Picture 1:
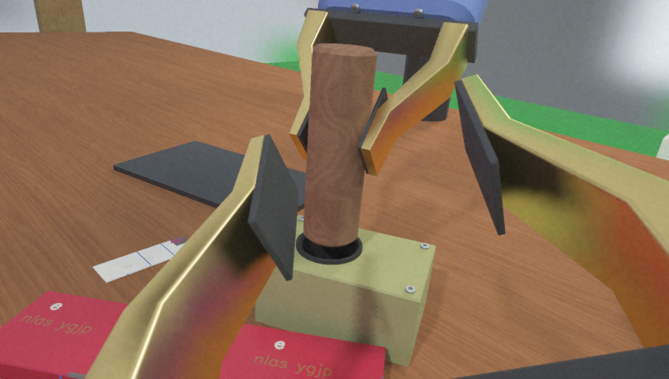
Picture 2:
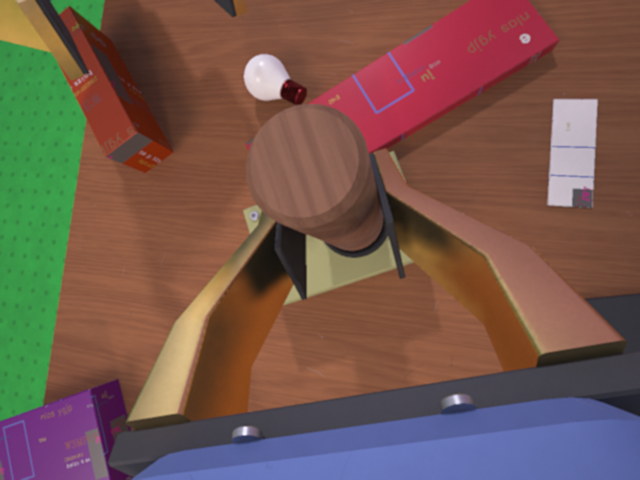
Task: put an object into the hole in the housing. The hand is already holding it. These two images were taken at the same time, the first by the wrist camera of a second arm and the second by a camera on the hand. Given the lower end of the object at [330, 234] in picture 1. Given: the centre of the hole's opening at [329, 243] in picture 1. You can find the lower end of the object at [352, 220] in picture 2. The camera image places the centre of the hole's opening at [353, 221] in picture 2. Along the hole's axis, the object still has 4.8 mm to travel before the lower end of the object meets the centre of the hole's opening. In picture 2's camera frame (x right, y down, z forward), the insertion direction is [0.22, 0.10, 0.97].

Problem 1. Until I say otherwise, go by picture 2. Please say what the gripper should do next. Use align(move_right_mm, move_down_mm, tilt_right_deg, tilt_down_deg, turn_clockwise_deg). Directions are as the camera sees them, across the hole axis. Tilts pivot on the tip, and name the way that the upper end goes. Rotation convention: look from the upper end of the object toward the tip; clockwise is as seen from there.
align(0.1, -0.2, 0, -1, 0)
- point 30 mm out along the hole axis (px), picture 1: [333, 189]
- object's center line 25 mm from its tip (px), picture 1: [333, 190]
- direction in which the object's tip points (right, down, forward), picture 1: [-0.08, 0.91, 0.40]
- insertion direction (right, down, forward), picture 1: [-0.07, 0.91, 0.41]
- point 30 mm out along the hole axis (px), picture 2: [345, 210]
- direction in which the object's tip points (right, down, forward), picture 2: [0.23, 0.09, 0.97]
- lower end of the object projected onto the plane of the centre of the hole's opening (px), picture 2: [353, 221]
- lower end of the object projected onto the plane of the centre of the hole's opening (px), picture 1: [329, 243]
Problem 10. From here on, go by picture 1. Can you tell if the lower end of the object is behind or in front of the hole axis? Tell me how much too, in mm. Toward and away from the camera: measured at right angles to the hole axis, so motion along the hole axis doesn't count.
behind, 0.1 mm
